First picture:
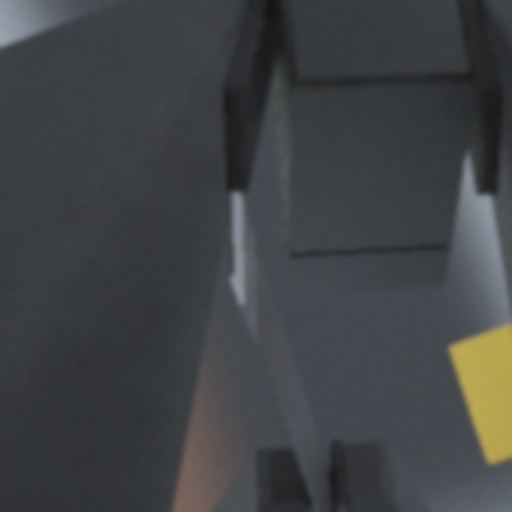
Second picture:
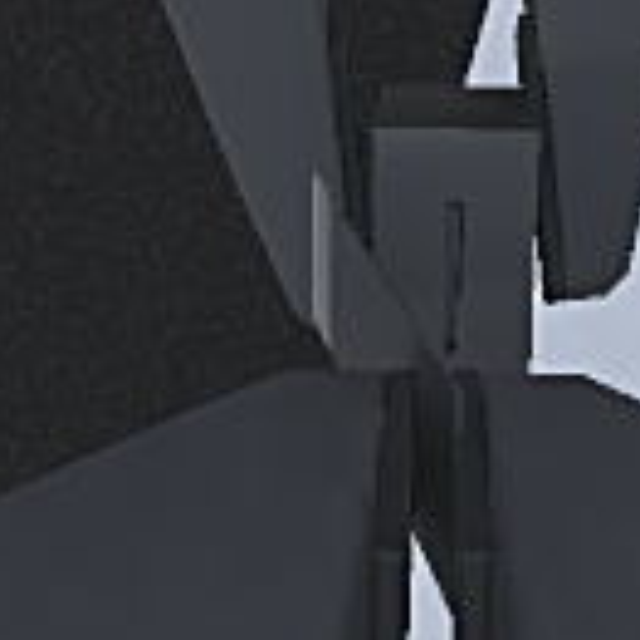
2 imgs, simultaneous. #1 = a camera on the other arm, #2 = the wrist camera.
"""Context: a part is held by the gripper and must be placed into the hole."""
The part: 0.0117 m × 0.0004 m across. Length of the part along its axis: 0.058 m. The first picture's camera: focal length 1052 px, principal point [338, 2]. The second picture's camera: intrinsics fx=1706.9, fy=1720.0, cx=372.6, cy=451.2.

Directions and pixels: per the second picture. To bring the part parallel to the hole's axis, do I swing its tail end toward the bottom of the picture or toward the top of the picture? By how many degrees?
down, 0.4°

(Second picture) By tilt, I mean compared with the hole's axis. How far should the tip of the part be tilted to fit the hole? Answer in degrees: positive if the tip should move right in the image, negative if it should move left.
+10.8°

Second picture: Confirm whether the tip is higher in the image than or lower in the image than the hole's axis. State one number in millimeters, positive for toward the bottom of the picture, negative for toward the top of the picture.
-3

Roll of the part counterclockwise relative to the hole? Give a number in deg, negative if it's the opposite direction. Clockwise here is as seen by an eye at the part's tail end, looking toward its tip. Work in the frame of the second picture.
0.0
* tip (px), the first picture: [231, 222]
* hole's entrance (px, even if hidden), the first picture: [352, 178]
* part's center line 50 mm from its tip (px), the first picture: [322, 484]
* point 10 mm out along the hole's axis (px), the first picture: [347, 247]
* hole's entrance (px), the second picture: [453, 281]
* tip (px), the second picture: [314, 243]
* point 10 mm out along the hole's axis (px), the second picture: [453, 314]
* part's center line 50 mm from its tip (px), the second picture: [426, 452]
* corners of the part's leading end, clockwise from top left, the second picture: [311, 171], [316, 171], [317, 313], [313, 314]
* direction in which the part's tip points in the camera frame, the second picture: [-0.15, -0.33, 0.93]
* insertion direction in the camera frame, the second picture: [0.04, -0.34, 0.94]
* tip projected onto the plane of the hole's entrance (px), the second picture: [315, 240]
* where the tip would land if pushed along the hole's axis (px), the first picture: [231, 212]
